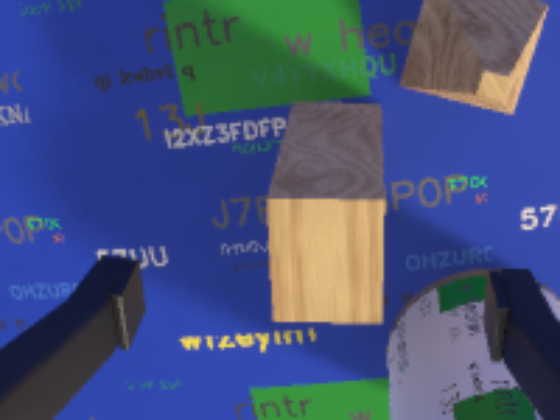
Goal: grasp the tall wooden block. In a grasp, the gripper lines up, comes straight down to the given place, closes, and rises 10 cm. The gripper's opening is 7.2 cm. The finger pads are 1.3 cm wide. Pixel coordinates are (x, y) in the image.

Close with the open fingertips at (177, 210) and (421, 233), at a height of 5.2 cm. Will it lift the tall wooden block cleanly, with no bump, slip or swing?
Yes
